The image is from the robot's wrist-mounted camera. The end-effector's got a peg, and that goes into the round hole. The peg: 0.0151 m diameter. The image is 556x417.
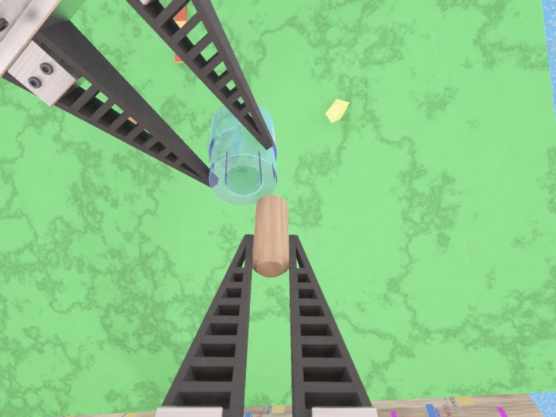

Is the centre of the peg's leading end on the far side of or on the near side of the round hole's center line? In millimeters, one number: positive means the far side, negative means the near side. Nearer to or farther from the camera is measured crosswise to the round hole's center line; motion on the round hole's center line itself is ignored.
14.1
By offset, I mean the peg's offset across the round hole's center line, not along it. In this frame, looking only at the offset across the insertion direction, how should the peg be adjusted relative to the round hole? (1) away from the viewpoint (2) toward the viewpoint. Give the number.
2
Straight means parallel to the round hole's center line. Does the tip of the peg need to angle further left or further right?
Further left
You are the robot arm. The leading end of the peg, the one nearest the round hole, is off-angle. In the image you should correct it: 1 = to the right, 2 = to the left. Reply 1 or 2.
2
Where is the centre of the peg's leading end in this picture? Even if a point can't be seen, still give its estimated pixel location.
[271, 203]
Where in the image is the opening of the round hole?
[243, 182]
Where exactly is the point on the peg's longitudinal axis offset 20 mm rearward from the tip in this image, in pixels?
[271, 235]
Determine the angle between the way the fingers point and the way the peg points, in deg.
0
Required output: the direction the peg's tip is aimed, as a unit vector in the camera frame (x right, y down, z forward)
[0.00, -0.69, 0.72]
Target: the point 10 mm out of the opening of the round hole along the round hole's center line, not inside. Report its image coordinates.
[243, 197]
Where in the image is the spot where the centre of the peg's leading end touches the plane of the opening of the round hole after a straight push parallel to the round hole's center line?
[271, 202]
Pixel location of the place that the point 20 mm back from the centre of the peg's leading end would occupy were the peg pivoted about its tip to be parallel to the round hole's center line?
[275, 235]
